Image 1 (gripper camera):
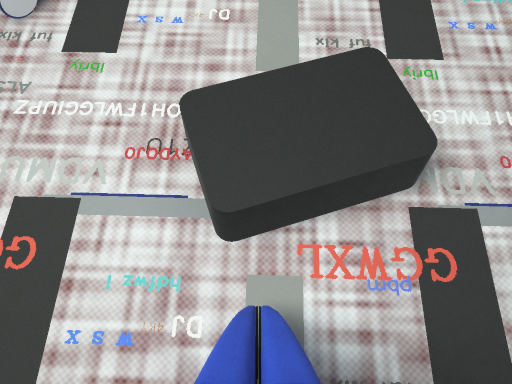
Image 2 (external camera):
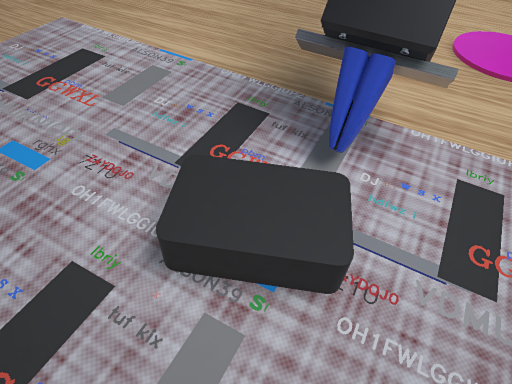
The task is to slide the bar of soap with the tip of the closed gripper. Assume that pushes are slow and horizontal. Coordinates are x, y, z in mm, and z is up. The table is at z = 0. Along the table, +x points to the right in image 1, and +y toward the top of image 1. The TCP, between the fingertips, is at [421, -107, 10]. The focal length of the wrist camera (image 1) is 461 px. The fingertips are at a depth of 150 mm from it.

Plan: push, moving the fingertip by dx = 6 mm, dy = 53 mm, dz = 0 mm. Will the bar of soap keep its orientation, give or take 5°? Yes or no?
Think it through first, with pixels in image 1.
The push goes from [258, 329] to [272, 186].
In image 1, it goes mostly up.
The center of mass is at [302, 140]. Projected to the push's height, it's at [301, 144].
The push's line passes left of the center of mass.
Pushing up, left of the center of mass, turns it clockwise.
Answer: No
